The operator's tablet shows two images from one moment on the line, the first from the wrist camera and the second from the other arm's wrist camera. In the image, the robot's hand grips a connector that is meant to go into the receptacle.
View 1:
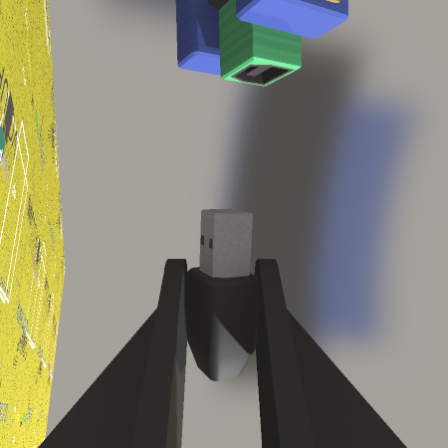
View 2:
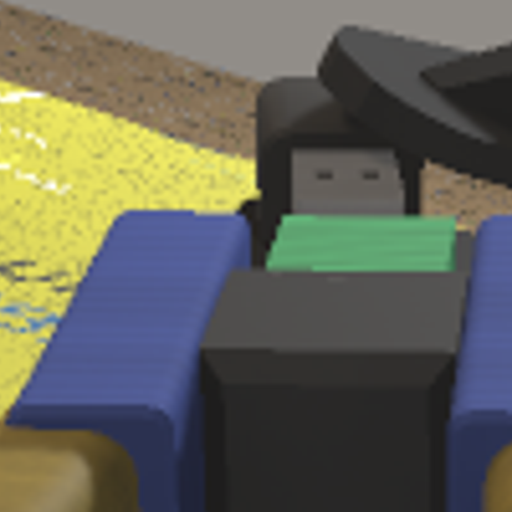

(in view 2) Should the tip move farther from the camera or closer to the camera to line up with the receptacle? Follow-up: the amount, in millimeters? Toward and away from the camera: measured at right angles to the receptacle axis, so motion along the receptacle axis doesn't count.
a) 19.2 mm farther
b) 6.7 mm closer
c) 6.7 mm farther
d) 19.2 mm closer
b
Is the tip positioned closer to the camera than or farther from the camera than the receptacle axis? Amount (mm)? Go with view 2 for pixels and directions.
farther, 6.7 mm
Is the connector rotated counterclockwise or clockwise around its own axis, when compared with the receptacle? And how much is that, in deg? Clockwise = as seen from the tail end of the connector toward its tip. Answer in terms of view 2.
counterclockwise, 2°
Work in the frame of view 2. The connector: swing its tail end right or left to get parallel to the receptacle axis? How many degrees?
right, 9°
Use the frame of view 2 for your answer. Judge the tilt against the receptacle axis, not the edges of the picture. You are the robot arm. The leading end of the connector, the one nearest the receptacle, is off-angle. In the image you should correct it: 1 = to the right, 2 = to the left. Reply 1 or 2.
2
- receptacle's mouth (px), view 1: x=259, y=74
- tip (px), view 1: x=225, y=211
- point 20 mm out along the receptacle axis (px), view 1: x=262, y=182
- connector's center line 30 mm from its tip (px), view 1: x=219, y=360
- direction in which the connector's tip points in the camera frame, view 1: [0.04, -0.98, -0.17]
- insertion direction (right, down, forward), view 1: [-0.02, -1.00, -0.04]
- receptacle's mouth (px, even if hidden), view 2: x=371, y=290
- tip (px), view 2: x=351, y=246
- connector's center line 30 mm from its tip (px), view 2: x=330, y=124
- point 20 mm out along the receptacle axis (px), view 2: x=394, y=193
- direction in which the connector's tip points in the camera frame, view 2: [0.15, 0.37, -0.92]
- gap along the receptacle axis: 25.1 mm
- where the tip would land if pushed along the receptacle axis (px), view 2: x=317, y=373
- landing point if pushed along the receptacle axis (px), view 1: x=221, y=75
